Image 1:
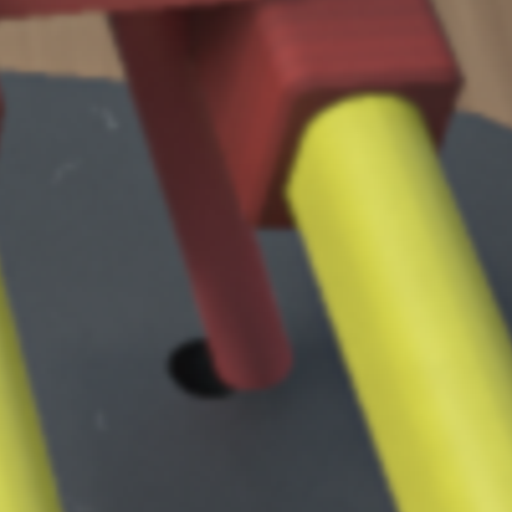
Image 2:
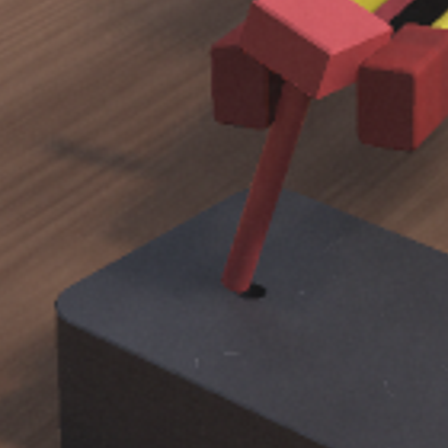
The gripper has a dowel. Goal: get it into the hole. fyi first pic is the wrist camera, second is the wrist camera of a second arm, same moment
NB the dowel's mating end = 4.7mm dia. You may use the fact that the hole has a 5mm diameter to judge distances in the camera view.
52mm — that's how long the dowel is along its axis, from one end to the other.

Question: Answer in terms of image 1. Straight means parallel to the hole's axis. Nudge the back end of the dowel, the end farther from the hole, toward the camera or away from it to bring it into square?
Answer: Away from it

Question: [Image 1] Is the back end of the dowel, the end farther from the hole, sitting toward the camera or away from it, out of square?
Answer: Toward the camera

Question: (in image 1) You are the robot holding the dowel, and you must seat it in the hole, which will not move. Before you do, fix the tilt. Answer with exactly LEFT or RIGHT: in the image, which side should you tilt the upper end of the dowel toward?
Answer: RIGHT

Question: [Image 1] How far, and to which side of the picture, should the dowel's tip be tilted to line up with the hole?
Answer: 14° to the left

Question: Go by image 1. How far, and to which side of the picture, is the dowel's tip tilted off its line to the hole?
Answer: 14° to the right

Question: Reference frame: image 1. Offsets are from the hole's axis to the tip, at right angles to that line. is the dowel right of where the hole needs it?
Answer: yes
